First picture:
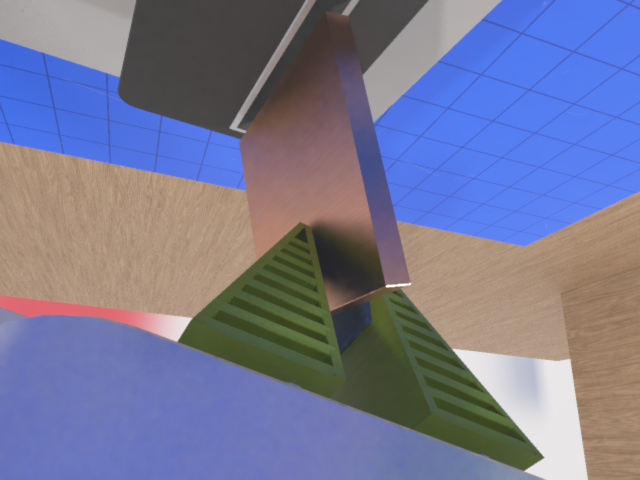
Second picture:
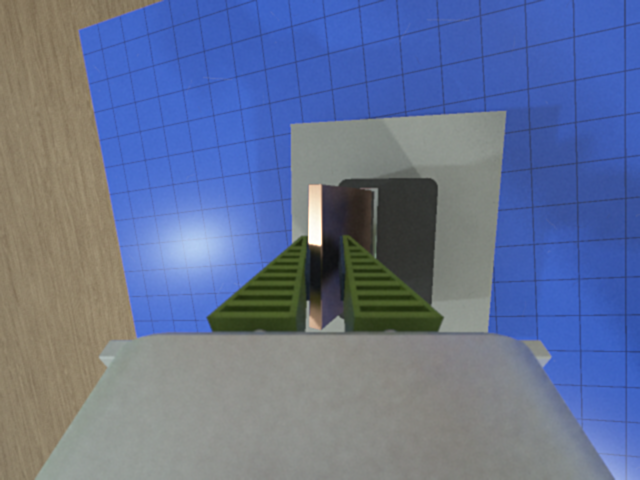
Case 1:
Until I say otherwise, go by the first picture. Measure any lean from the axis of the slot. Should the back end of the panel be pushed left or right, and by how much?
Left, 13°

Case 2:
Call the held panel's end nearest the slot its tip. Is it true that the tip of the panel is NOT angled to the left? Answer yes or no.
no

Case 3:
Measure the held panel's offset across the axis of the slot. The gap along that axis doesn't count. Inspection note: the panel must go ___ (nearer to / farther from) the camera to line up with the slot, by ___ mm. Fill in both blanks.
Nearer to, 1.3 mm

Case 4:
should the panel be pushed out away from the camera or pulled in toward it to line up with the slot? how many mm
pulled in toward the camera, 1.3 mm

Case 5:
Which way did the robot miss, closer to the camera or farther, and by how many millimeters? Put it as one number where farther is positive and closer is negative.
+1.3 mm

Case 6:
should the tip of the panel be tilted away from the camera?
yes

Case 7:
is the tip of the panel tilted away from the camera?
no

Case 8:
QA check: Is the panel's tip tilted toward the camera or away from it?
The tip is tilted 5° toward the camera.
